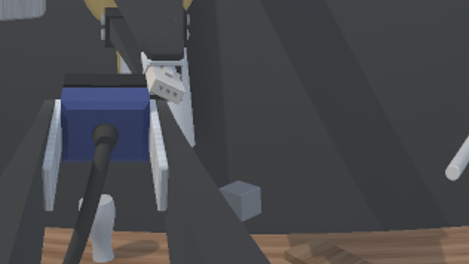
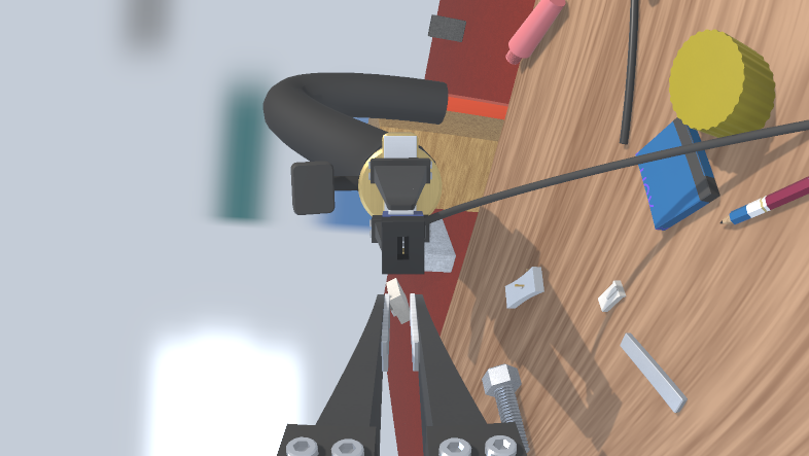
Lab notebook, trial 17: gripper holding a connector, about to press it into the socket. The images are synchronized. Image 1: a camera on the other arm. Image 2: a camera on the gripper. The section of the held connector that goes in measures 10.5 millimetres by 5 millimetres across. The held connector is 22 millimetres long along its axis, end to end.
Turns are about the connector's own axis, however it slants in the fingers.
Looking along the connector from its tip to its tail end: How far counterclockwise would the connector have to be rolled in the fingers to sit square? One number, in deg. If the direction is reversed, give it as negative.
25.6
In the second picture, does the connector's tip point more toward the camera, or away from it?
away
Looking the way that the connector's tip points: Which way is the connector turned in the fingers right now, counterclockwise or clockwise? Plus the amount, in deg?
counterclockwise, 25.6°
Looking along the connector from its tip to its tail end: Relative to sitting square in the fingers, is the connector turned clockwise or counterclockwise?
clockwise
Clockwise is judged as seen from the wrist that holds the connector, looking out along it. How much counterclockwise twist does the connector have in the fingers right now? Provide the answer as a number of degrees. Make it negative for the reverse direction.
25.6
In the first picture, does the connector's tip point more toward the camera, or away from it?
toward
